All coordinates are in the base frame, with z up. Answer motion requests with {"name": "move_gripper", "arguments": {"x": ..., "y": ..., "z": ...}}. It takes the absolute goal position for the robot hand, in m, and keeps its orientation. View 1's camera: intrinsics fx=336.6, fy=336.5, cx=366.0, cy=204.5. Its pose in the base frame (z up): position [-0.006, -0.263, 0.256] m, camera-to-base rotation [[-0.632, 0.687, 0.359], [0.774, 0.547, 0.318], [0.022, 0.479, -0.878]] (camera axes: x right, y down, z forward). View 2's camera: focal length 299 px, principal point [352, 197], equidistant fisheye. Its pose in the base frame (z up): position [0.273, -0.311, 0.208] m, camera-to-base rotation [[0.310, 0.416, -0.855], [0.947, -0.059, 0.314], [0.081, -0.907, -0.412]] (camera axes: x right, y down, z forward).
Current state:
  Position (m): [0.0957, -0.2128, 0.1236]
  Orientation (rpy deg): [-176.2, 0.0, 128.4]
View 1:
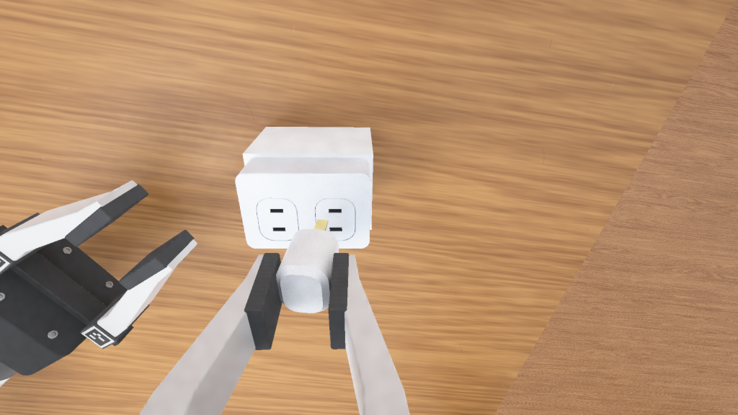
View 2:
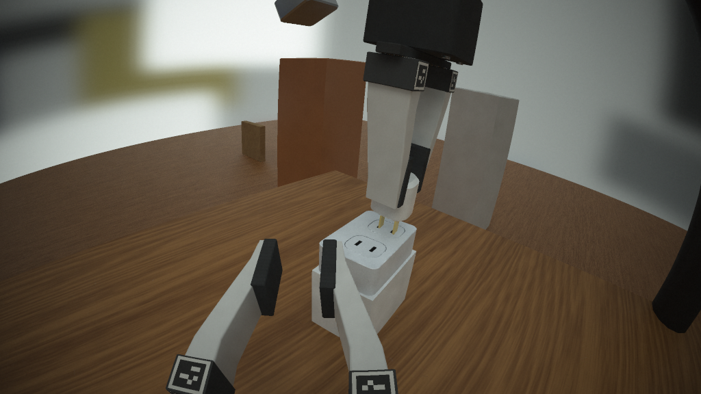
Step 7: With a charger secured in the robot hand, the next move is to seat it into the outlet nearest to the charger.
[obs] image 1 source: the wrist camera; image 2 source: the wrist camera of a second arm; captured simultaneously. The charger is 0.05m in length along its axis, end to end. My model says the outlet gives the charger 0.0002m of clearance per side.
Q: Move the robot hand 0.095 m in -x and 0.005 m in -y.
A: {"name": "move_gripper", "arguments": {"x": 0.0007, "y": -0.2178, "z": 0.1236}}
